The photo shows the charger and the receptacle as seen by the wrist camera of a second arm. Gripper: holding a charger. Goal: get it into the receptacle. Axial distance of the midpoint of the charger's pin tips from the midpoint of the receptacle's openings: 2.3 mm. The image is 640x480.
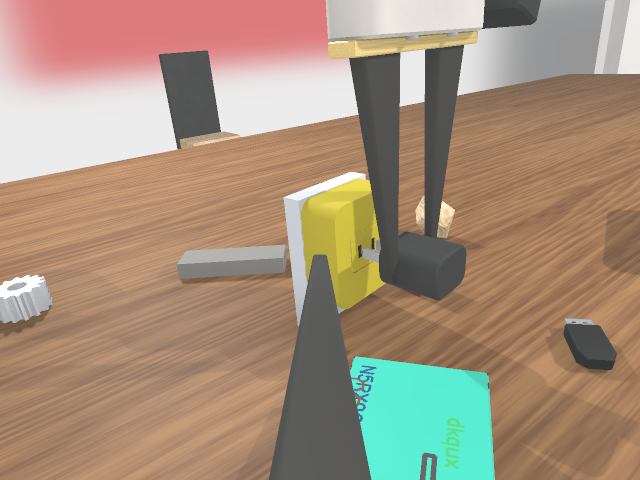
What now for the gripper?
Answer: It's lined up and straight, so slide it straight in.

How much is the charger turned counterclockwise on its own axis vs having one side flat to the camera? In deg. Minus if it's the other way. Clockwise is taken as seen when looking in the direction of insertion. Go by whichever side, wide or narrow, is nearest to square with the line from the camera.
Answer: 30
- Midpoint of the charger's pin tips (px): (369, 248)
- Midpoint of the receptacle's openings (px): (366, 247)
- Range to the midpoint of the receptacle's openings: 26.8 cm
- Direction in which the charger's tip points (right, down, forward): [-0.73, -0.22, 0.65]
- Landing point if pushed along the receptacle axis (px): (366, 247)
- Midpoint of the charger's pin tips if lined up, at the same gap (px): (369, 248)
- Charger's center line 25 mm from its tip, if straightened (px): (406, 259)
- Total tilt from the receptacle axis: 0°
